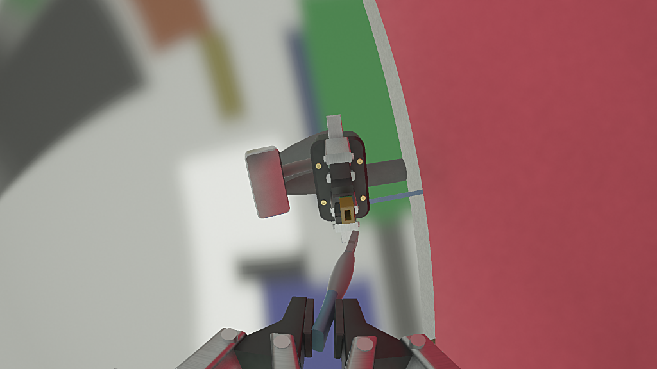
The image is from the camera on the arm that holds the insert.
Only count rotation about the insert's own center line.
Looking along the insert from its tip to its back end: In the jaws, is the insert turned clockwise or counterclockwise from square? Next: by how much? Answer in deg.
0.4° clockwise
